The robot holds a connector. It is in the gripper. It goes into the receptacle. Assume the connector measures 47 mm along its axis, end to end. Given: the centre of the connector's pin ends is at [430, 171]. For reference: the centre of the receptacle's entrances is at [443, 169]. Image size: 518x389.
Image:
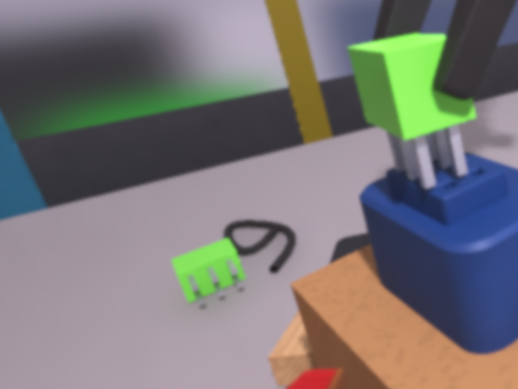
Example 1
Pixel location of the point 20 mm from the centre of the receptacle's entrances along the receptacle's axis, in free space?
[434, 118]
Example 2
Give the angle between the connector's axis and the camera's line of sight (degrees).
70.2
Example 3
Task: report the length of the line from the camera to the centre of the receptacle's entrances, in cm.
18.8 cm
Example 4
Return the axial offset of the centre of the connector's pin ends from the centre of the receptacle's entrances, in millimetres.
2
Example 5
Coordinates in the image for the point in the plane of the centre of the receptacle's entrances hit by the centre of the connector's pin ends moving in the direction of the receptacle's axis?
[431, 175]
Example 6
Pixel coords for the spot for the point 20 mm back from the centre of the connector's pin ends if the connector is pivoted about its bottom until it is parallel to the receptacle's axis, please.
[420, 118]
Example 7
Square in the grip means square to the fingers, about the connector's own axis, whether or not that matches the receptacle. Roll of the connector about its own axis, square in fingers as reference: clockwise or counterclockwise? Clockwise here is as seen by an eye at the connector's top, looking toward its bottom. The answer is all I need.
clockwise
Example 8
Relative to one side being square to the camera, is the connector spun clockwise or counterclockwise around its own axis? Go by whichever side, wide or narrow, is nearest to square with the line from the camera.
counterclockwise
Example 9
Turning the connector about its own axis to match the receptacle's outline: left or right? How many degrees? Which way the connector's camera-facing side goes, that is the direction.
8.3 degrees right
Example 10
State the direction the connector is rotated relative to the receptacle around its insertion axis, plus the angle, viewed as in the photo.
clockwise, 8.3°
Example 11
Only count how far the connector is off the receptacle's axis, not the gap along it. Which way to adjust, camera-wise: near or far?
Far.
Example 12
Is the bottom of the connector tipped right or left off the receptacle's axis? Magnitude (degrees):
1.7 degrees right
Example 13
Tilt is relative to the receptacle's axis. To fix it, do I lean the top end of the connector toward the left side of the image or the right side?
Right side
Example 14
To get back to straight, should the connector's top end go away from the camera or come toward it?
Toward
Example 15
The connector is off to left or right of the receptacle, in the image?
Left
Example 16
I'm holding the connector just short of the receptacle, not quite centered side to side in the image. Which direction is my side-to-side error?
Leftward.
